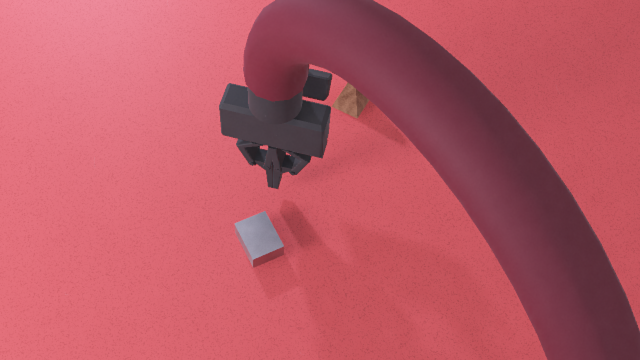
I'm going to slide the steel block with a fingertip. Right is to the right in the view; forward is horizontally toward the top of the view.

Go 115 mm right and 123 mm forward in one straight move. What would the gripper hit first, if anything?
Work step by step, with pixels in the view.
Path of the gripper's tip: [274, 182] to [384, 87]
Height above the table: 14 mm to 14 mm
After 121 mm, a finger hits the wooden pyramid at [356, 106].
Answer: The wooden pyramid
